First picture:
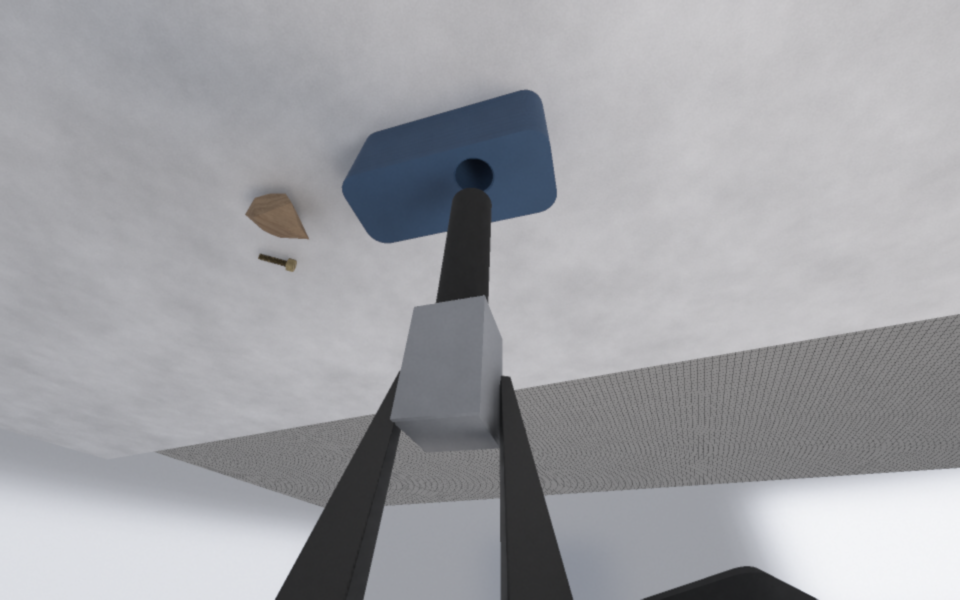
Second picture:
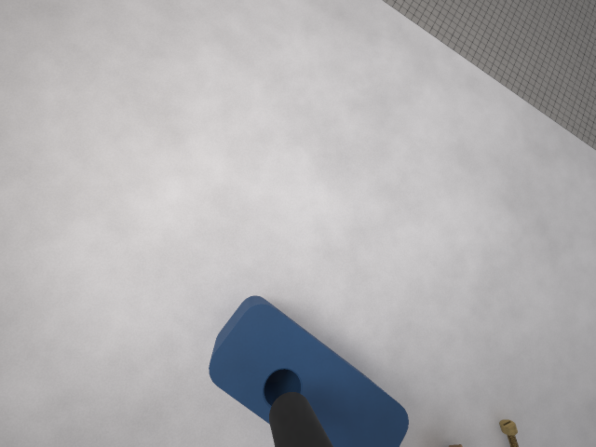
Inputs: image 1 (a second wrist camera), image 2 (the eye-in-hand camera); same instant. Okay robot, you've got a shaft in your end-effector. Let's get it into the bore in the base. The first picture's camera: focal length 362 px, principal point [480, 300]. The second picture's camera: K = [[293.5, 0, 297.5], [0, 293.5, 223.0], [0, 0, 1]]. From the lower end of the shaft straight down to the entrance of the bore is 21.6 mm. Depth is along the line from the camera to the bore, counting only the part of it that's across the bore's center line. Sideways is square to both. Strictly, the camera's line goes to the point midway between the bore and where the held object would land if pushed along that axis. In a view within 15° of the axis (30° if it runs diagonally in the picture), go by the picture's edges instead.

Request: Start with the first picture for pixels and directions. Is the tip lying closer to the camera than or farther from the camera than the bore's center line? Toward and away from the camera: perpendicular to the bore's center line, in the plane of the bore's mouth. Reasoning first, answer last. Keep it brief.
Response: The first picture: tip at [472, 202], bore at [473, 177]
The second picture: tip at [289, 412], bore at [283, 389]
Let g be the gap along the axis, d the offset away from the first picture's camera, and s the offset to the right in the first picture
s ≈ 0.3 mm
In the first picture it looks 10.0 mm out along the axis: 0.5 g + 0.87 d = 10.0
In the second picture it looks -0.9 mm across the axis (right is positive): 0.99 d - 0.14 s = -0.9
Solving: g = 21.5 mm, d = -0.9 mm
Final answer: Closer
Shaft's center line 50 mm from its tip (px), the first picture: [463, 292]
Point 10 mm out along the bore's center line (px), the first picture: [472, 189]
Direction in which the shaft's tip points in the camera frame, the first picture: [0.04, -0.75, 0.66]
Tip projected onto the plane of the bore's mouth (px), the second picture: [281, 390]
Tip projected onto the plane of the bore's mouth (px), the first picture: [474, 175]
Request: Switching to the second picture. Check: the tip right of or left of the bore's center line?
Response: Left
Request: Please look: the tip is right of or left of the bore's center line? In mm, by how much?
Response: Left, 0.9 mm
